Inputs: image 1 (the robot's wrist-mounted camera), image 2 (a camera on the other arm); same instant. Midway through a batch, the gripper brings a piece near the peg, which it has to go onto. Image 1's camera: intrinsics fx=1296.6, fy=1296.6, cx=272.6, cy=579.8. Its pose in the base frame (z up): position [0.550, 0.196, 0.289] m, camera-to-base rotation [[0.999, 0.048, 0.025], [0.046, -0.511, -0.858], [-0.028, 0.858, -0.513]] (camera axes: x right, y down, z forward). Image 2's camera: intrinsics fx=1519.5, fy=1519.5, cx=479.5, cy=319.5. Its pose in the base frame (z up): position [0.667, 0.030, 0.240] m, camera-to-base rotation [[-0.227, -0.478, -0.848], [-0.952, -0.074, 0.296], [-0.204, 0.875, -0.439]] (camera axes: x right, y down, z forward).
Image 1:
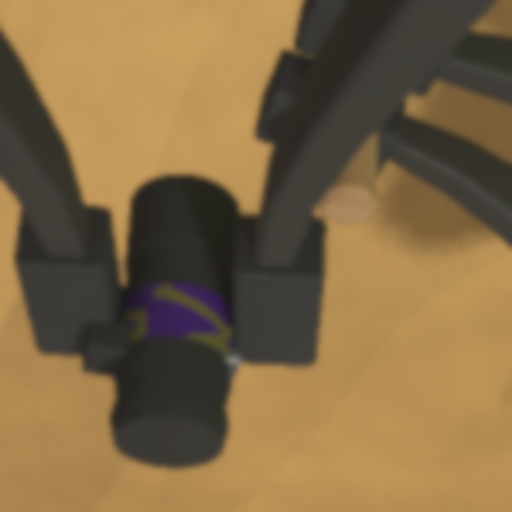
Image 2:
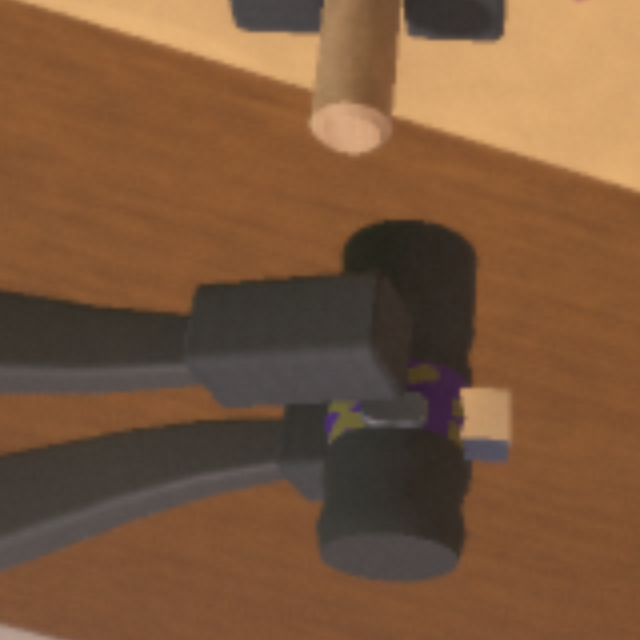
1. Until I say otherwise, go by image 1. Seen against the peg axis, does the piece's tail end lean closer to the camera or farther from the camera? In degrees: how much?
0°
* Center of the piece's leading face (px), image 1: (185, 207)
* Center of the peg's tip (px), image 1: (346, 211)
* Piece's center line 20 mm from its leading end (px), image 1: (175, 350)
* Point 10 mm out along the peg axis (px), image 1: (345, 280)
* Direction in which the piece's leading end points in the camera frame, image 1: [0.04, -0.93, 0.36]
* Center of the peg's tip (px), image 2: (350, 135)
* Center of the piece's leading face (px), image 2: (410, 253)
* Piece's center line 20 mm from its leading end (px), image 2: (397, 434)
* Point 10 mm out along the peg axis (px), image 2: (341, 229)
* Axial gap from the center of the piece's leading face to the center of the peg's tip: 0.6 mm
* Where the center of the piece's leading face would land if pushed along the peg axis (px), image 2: (410, 248)
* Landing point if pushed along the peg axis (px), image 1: (185, 203)
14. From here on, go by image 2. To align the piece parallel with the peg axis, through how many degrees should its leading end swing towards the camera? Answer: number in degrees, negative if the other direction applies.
0
